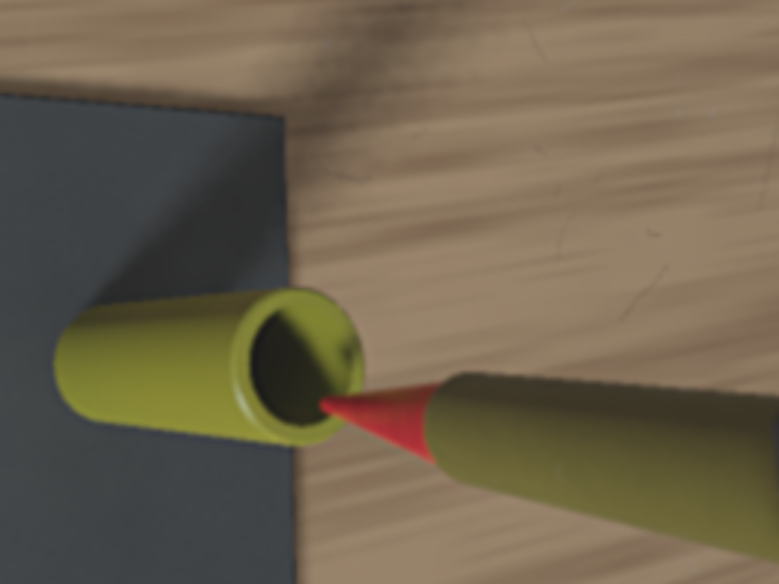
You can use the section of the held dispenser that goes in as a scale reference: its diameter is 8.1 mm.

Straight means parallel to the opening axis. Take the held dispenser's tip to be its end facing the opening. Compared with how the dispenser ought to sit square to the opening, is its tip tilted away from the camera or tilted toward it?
Away from the camera

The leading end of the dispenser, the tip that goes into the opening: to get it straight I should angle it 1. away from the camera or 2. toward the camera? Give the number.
2

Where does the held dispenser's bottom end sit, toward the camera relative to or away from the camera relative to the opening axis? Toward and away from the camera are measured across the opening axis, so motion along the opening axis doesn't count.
Away

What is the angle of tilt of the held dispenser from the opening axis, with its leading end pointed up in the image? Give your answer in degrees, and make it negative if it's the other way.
2

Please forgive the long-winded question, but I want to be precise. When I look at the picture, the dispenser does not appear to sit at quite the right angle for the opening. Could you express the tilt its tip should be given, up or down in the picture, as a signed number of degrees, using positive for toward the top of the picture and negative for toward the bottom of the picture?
-2°

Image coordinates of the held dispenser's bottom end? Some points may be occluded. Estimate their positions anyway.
[328, 404]

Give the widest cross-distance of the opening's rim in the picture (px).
124

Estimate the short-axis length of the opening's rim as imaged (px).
104

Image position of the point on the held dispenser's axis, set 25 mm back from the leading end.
[426, 420]

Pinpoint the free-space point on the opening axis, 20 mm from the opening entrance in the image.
[398, 365]

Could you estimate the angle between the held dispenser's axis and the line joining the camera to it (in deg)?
21

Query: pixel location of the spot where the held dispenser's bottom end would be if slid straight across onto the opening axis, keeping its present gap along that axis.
[313, 365]

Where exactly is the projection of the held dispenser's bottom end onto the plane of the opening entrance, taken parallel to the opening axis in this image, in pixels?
[315, 403]

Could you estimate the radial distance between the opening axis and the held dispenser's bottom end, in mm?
4.4
